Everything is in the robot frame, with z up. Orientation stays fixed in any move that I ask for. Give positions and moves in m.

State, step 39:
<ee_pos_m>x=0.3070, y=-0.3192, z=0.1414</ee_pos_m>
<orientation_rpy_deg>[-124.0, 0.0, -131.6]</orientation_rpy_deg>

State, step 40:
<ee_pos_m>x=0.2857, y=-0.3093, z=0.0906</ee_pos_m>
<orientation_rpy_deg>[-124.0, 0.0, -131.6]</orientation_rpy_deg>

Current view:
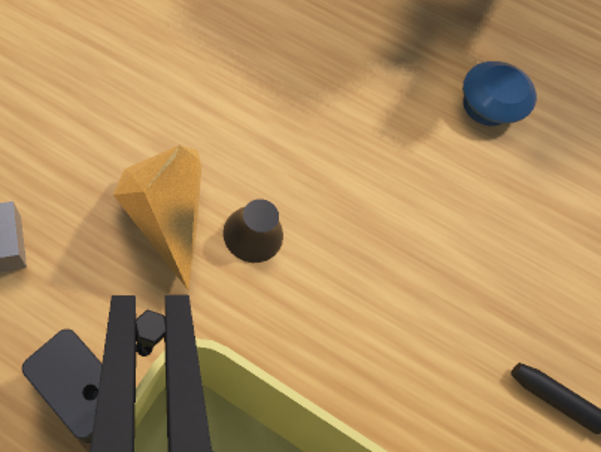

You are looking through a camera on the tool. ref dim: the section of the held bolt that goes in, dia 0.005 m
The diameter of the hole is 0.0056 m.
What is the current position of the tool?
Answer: x=0.2857, y=-0.3093, z=0.0906

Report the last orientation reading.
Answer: [-124.0, 0.0, -131.6]

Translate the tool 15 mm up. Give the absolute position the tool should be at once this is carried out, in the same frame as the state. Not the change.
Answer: x=0.2857, y=-0.3093, z=0.1056

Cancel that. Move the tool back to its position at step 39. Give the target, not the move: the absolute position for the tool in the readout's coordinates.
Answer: x=0.3070, y=-0.3192, z=0.1414
